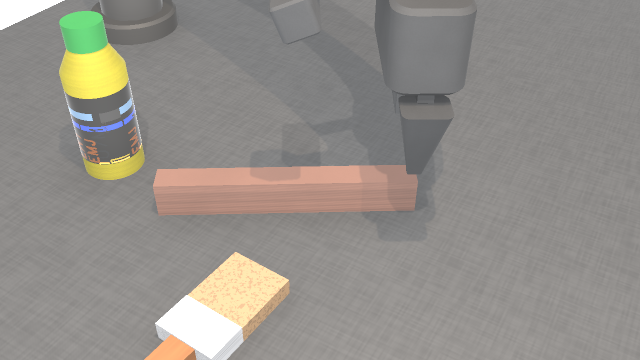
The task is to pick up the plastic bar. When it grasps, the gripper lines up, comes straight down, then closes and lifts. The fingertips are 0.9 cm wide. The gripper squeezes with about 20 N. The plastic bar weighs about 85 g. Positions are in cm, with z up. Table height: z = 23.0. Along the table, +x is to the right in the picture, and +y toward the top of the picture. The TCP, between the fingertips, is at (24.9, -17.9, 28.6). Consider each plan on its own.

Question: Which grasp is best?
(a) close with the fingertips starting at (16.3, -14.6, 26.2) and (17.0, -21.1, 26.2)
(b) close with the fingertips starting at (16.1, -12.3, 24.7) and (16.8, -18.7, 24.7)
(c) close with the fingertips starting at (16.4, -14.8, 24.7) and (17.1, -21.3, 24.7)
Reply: (c)
